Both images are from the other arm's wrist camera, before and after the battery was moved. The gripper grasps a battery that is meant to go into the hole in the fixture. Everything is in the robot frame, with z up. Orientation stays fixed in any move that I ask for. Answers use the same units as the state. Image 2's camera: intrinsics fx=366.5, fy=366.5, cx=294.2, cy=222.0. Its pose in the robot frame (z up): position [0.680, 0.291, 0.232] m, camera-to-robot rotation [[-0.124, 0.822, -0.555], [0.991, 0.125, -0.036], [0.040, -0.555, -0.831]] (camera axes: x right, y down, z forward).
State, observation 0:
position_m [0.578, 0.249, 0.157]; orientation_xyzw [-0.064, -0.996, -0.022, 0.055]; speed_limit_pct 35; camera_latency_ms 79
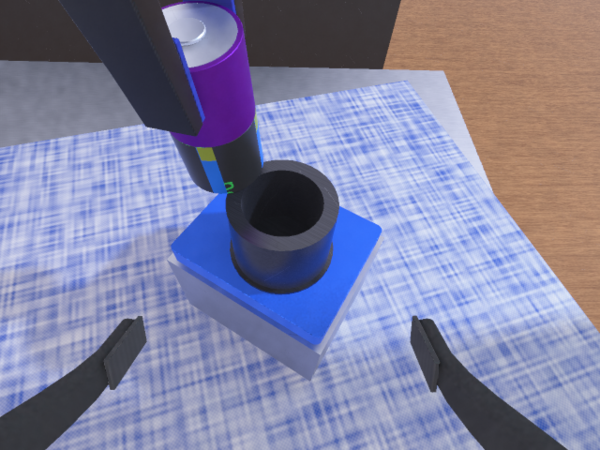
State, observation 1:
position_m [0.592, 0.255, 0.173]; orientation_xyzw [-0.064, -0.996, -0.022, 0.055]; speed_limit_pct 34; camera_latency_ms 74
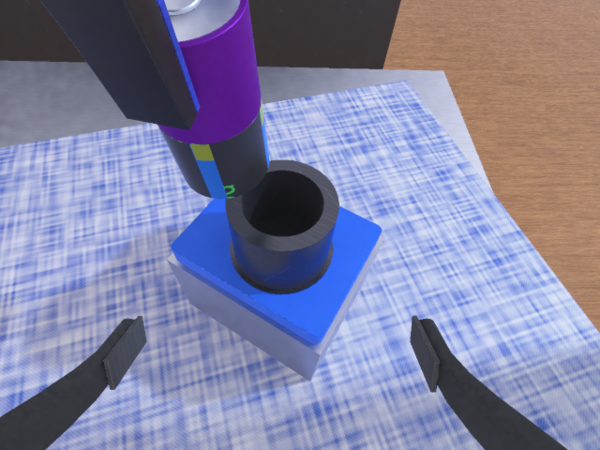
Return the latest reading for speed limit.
34%
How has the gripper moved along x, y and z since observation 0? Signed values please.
[0.014, 0.006, 0.016]
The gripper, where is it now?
[0.592, 0.255, 0.173]
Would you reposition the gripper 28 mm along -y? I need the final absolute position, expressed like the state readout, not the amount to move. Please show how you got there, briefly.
Now at [0.592, 0.255, 0.173]
Move by [0.000, -0.028, 0.000]
x: 0.592 + 0.000 = 0.592
y: 0.255 - 0.028 = 0.227
z: 0.173 + 0.000 = 0.173
So: [0.592, 0.227, 0.173]
